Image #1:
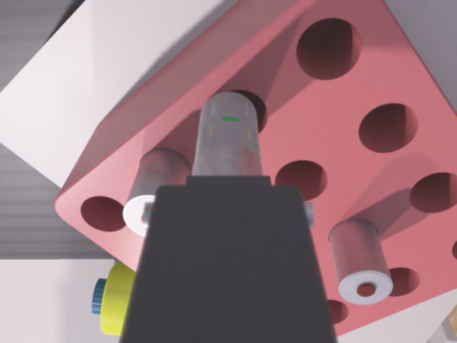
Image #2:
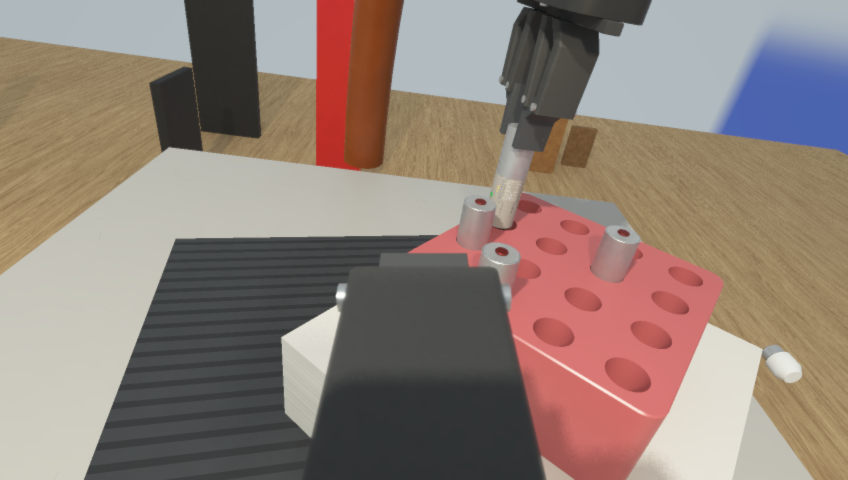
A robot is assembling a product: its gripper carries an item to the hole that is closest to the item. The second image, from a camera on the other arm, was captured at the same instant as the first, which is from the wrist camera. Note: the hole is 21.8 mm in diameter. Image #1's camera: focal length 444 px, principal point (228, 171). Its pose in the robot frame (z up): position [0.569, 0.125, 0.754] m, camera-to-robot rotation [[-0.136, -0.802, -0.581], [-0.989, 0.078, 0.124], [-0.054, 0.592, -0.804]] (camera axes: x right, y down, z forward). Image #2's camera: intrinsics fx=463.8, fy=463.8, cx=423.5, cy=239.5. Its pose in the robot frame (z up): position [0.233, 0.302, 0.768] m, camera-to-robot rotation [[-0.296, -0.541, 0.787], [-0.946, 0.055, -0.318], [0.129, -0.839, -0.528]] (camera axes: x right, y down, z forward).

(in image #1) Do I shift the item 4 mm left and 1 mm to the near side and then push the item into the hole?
No. That move goes the wrong way. Swing the item's tail end 3° left and 3° to the far side, pivoting on its tip. Move the item 4 mm right and 1 mm to the near side. Then slide it straight in.

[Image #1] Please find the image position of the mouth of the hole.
(238, 116)

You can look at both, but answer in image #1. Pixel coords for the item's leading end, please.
(228, 117)

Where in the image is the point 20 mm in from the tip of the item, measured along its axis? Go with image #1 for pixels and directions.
(228, 144)

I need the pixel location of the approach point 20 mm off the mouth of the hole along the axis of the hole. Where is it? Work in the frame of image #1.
(236, 145)

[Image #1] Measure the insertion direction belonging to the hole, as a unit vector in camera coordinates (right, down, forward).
[0.05, -0.59, 0.80]

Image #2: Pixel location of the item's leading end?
(497, 221)

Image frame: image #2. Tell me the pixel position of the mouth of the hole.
(502, 222)

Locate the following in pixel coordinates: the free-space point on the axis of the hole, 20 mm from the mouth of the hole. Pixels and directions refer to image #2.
(508, 198)

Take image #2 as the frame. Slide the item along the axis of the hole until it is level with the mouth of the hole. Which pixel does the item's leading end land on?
(497, 222)

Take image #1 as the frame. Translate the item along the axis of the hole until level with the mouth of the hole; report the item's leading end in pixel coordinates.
(228, 116)

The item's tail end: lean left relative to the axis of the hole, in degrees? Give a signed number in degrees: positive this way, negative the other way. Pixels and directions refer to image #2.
-2

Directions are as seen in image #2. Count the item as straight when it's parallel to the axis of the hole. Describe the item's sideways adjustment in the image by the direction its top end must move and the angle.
Left, 2°
